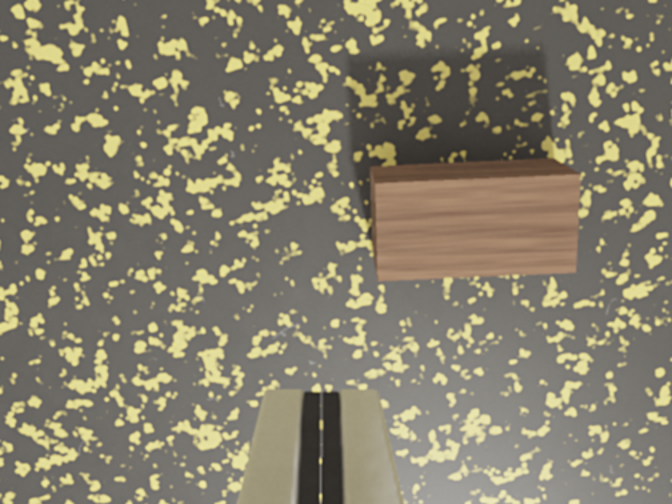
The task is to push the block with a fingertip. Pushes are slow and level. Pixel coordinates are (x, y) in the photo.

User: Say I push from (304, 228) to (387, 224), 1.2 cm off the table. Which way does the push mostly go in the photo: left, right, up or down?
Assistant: right

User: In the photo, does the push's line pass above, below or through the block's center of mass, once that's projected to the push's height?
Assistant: Through it

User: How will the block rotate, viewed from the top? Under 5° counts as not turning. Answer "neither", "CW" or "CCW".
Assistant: neither
